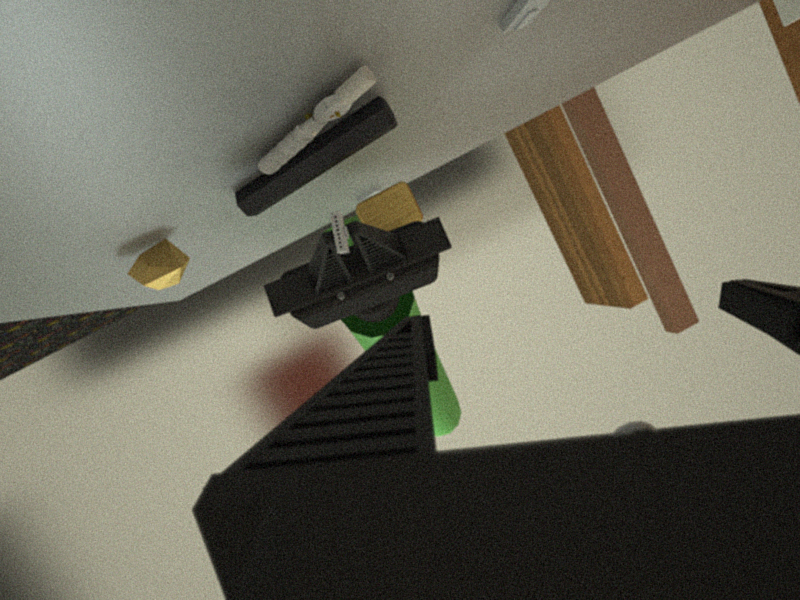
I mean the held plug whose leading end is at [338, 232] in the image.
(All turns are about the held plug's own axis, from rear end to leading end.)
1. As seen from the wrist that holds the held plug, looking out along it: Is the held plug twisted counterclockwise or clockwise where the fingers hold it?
counterclockwise
